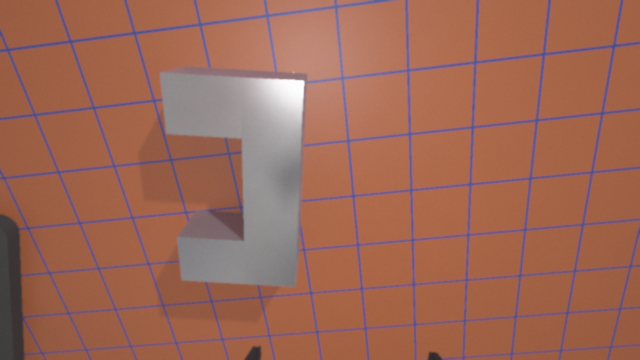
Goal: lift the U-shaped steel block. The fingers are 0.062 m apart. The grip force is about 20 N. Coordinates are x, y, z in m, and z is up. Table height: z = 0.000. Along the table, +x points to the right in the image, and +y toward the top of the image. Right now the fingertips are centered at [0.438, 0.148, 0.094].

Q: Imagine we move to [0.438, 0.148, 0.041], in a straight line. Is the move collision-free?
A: Yes
